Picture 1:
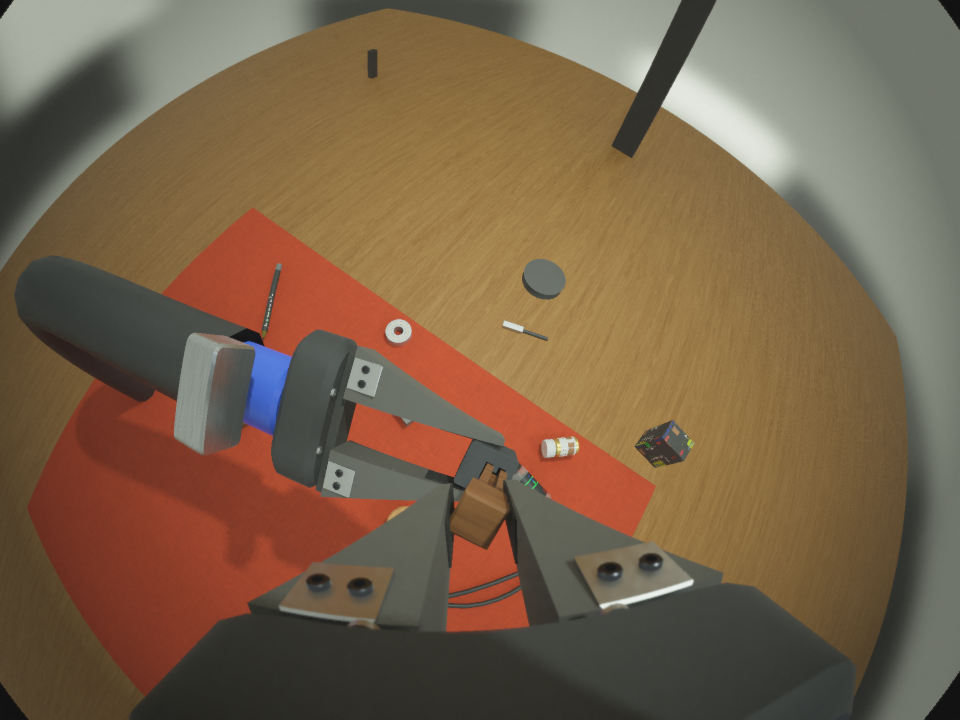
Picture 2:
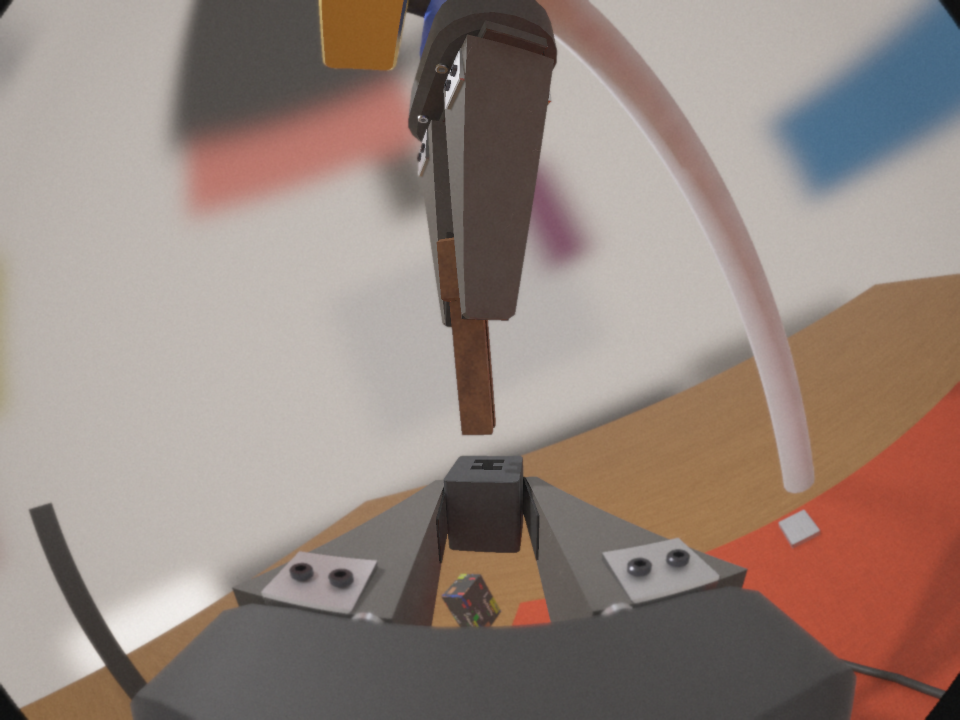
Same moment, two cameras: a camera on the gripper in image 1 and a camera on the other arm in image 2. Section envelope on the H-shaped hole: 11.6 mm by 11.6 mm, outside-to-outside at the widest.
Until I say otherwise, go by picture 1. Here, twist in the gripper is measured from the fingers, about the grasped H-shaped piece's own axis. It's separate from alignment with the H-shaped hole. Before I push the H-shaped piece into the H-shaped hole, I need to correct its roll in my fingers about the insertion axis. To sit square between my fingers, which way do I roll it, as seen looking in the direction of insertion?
Counterclockwise
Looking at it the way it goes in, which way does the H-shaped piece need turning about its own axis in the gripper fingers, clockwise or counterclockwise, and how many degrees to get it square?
30° counterclockwise
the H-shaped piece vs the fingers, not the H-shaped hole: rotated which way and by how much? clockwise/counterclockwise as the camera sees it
clockwise, 30°
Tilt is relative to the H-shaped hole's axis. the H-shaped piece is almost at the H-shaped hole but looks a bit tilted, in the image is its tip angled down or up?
its tip is angled down.
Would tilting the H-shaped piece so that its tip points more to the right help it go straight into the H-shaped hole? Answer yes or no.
no
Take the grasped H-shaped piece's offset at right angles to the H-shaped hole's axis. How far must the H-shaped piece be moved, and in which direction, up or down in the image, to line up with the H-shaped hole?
3 mm down
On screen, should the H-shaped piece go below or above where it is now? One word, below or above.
below
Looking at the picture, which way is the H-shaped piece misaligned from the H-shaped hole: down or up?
Up
